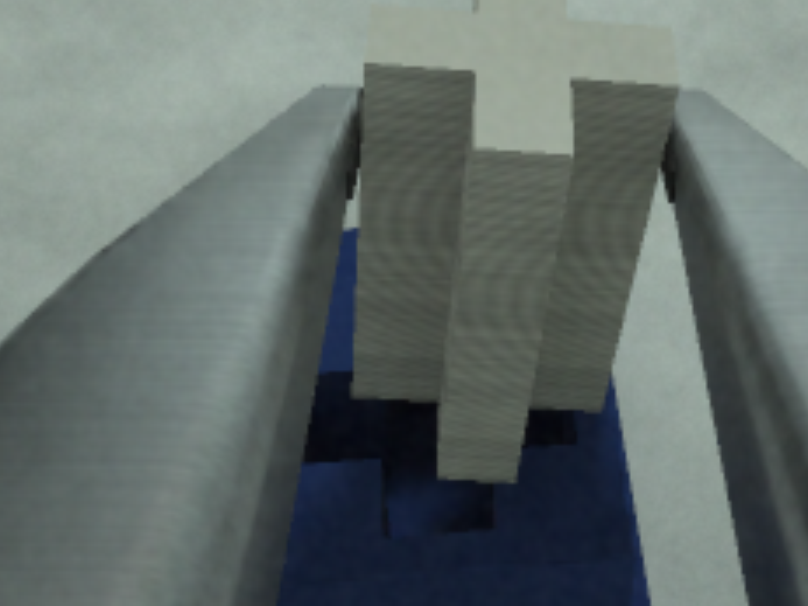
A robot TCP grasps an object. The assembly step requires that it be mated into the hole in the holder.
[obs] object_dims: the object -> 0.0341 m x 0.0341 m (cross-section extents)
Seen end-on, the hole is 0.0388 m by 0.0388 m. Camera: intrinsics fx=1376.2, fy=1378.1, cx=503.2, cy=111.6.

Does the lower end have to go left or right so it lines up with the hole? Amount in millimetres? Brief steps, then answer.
Lower end at (478, 373), hole at (433, 408)
Gap along the axis ≈ 4.6 mm
Pushed straight in, it lands at (478, 393)
Its miss has a component of 46.0 px right
Scale that way ≈ 7.14 px/mm
Offset = 46.0 / 7.14 = 6.4 mm
So: 6.4 mm left
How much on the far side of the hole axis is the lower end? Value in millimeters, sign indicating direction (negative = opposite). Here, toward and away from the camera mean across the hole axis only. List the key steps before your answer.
Lower end at (478, 373), hole at (433, 408)
Gap along the axis ≈ 4.6 mm
Pushed straight in, it lands at (478, 393)
Its miss has a component of 11.6 px farther from the camera
Scale that way ≈ 5.96 px/mm
Offset = 11.6 / 5.96 = 1.9 mm
So: +1.9
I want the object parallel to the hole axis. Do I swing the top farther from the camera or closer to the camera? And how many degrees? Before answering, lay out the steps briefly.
If it were straight, the object would be seen about 36° from end-on
It's seen about 37° from end-on
Its top leans 37 - 36 = 1° farther from the camera, so its lower end points closer to the camera
So: 1 degree closer
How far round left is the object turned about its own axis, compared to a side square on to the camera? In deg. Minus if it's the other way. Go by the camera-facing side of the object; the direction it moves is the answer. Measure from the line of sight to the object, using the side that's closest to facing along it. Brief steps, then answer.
Across its lower end, its midline runs from (354, 366) to (599, 381)
Square to the camera, that would run from (356, 357) to (599, 390)
So it's rolled about 5° right
So: -5
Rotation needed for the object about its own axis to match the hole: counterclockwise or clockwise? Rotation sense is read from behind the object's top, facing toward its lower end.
Counterclockwise
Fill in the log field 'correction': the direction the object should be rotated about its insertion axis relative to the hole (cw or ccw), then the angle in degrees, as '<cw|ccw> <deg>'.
ccw 5
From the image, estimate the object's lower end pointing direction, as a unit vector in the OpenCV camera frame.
[-0.10, 0.74, 0.67]
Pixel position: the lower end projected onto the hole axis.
(432, 388)
